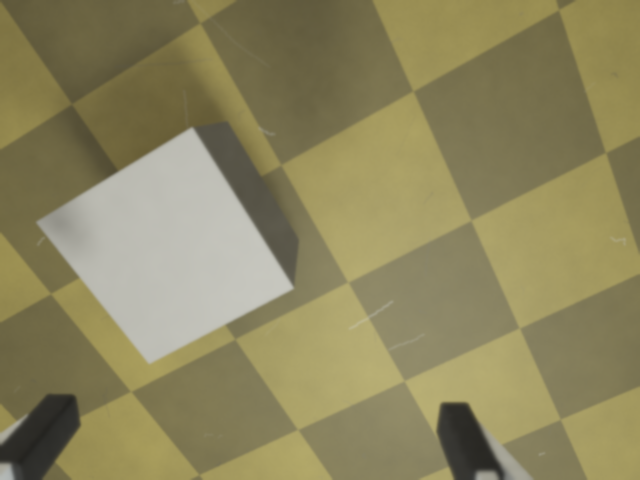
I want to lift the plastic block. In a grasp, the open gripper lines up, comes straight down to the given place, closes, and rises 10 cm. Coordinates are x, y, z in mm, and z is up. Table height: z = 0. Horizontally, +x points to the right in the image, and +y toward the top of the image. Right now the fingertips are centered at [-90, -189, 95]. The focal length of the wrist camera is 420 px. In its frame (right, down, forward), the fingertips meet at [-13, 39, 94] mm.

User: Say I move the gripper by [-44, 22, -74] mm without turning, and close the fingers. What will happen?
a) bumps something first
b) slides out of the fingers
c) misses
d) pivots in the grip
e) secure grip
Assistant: a

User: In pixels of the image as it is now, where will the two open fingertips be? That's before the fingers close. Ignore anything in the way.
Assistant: [55, 226] and [271, 232]

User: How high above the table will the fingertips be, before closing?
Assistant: 21 mm

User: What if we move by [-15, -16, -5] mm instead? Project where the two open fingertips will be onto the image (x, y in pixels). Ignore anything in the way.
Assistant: [41, 450] and [367, 456]

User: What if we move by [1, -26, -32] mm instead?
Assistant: [151, 408] and [405, 413]

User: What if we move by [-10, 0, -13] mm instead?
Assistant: [67, 374] and [384, 381]
